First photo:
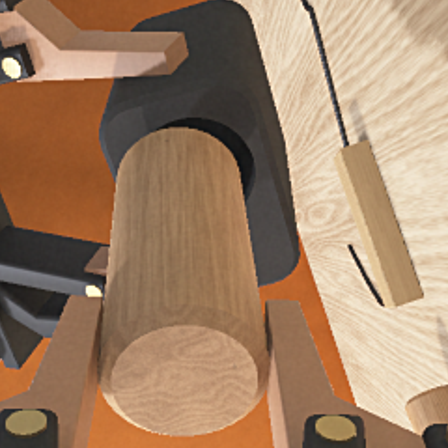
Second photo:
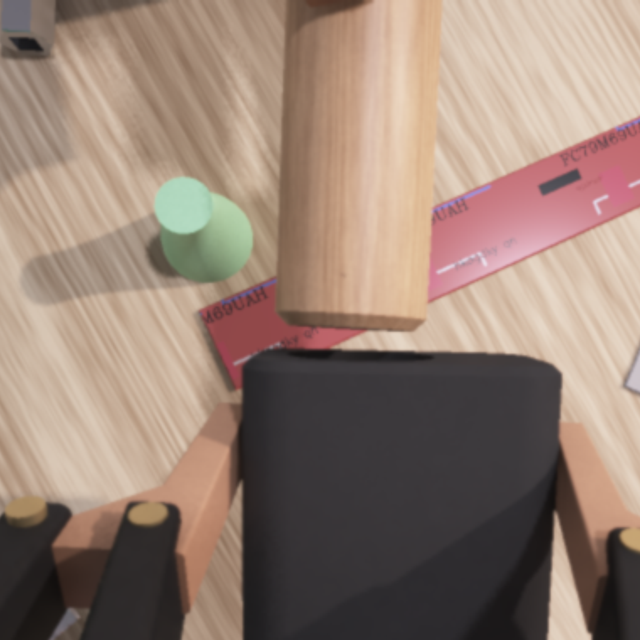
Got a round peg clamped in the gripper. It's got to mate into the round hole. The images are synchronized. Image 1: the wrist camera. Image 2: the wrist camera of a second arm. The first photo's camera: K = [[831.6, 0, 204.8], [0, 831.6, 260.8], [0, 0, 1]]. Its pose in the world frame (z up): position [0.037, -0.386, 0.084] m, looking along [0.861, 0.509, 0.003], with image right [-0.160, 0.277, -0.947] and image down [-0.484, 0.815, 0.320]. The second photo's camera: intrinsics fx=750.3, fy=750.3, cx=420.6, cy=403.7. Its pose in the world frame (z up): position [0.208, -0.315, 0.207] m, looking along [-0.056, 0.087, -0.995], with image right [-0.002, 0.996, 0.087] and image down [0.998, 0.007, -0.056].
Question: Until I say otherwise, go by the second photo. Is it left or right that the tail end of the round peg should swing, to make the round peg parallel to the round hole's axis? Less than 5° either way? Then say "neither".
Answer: neither

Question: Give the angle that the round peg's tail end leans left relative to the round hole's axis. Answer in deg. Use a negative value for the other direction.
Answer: -1

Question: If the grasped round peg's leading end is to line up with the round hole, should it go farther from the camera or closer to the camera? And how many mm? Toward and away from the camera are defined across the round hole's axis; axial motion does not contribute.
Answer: farther, 2.8 mm

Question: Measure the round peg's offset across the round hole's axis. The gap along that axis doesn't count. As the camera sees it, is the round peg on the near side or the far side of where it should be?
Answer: the near side

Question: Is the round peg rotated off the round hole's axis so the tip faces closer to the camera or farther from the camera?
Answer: closer

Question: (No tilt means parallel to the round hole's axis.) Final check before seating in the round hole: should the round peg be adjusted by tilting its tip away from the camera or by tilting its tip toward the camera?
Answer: It should be adjusted by tilting its tip 3° away from the camera.
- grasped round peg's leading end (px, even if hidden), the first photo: (178, 179)
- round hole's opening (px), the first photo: (195, 173)
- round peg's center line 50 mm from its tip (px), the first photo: (183, 336)
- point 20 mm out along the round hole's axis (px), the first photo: (191, 223)
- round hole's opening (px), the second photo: (361, 355)
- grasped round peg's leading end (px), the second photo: (350, 328)
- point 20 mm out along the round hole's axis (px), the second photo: (363, 233)
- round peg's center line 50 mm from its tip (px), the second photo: (364, 11)
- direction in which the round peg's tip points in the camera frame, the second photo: [-0.05, 1.00, 0.08]
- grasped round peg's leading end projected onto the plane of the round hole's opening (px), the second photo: (350, 356)
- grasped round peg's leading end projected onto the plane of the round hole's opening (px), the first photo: (179, 169)
